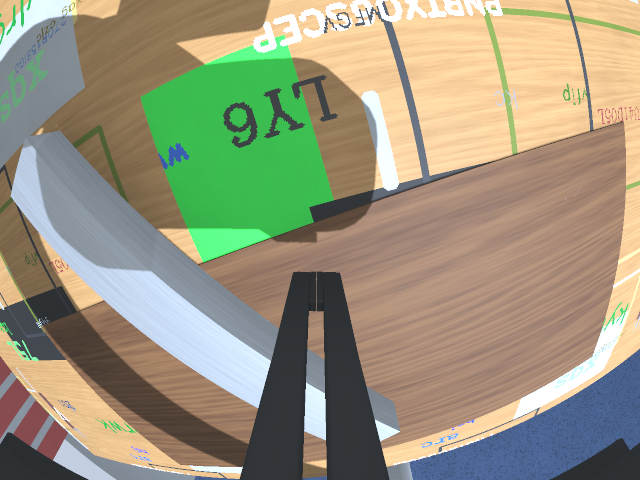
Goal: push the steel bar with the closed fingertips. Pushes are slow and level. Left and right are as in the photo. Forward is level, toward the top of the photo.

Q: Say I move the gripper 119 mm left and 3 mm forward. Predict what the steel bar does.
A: It slides, and turns counterclockwise by about 15° (seen from above).
